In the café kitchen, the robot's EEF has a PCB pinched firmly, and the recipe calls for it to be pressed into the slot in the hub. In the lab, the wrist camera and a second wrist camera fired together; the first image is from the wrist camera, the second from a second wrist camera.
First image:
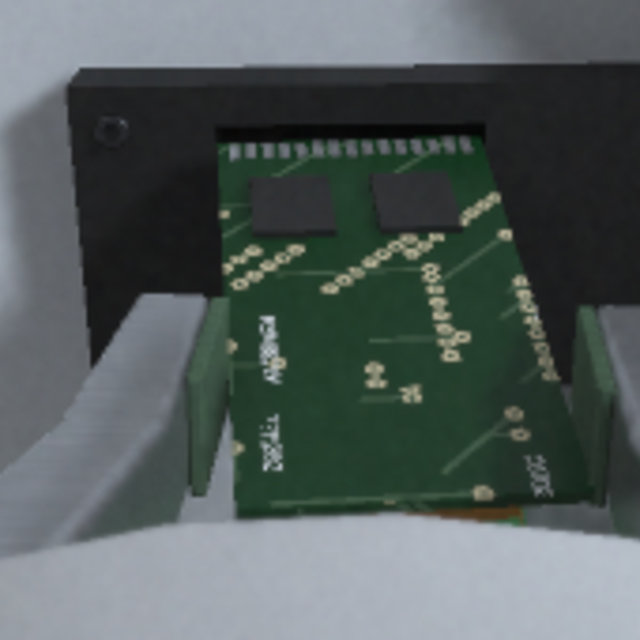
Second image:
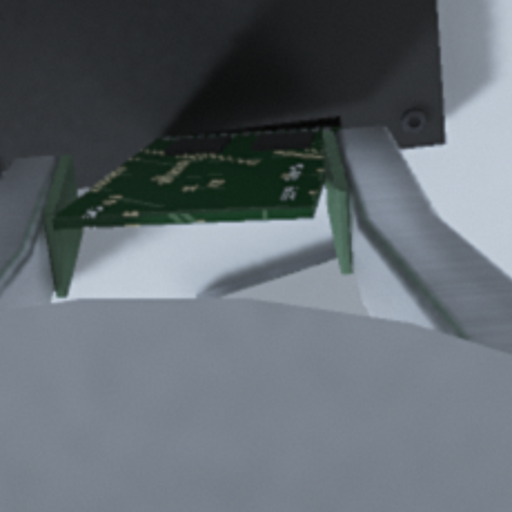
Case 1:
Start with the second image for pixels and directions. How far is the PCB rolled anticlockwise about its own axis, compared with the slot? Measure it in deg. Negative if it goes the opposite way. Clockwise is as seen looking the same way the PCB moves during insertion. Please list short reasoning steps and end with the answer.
Across its tip, its midline runs from (158, 141) to (339, 131)
Matched to the slot, that would run from (159, 144) to (339, 128)
So it's rolled about 2° clockwise
Answer: -2
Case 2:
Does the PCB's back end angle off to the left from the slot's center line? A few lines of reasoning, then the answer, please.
Tip at (247, 136)
50 mm back along its center line: (200, 193)
If it were straight, that would be at (257, 266)
The difference has a component of 50.6 px to the left
At about 7.46 px/mm, that's 50.6 / 7.46 = 6.8 mm
Its back end leans asin(6.8 / 50) = 8° that way, so its tip points to the right
Answer: yes
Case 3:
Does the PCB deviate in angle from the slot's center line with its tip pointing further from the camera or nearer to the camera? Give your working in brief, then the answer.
Tip at (247, 136)
50 mm back along its center line: (200, 193)
If it were straight, that would be at (257, 266)
The difference has a component of 72.2 px nearer to the camera
At about 6.77 px/mm, that's 72.2 / 6.77 = 10.7 mm
Its back end leans asin(10.7 / 50) = 12° that way, so its tip points further from the camera
Answer: further
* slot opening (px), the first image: (349, 135)
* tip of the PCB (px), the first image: (349, 145)
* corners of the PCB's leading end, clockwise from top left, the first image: (217, 143), (479, 135), (478, 147), (217, 154)
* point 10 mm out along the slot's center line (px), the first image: (346, 159)
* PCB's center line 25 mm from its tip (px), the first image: (370, 257)
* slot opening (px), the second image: (247, 134)
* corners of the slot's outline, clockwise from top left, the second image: (154, 138), (340, 115), (342, 130), (156, 153)
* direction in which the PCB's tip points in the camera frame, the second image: [0.18, -0.16, 0.97]
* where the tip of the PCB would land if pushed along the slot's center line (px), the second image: (247, 132)
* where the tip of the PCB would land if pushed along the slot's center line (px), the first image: (350, 139)
